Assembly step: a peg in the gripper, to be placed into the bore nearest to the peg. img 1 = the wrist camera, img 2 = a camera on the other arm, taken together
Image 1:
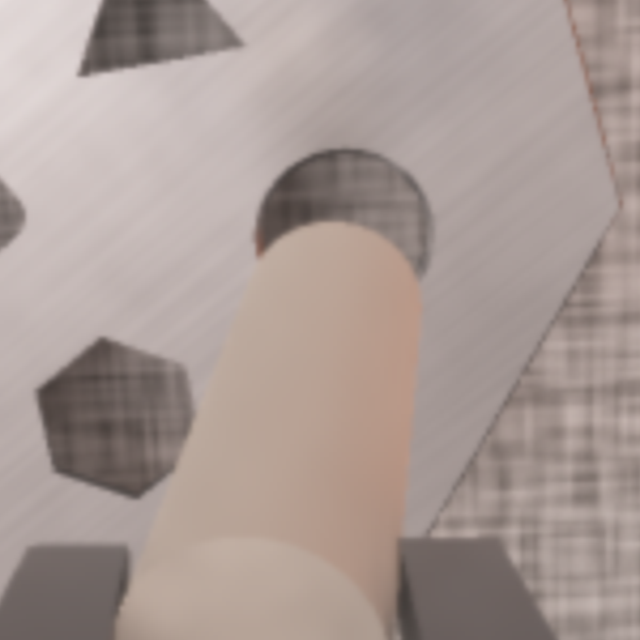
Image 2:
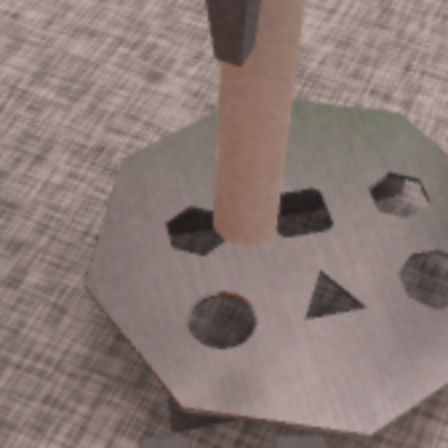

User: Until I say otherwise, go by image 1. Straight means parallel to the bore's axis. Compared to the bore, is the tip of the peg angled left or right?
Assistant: Right.
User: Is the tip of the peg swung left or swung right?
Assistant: It's swung right.
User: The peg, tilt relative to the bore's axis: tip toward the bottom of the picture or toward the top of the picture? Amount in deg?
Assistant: up, 0.1°
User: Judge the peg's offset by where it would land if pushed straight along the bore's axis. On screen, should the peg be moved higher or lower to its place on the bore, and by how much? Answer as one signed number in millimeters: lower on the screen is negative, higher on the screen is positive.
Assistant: -5.1 mm
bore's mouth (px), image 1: (344, 236)
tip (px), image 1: (333, 307)
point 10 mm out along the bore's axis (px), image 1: (346, 259)
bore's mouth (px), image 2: (222, 319)
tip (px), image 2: (244, 222)
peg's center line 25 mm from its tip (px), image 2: (251, 146)
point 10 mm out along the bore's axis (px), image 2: (222, 300)
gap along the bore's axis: 45.2 mm
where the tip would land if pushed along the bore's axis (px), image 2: (240, 320)
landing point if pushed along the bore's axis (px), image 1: (326, 193)
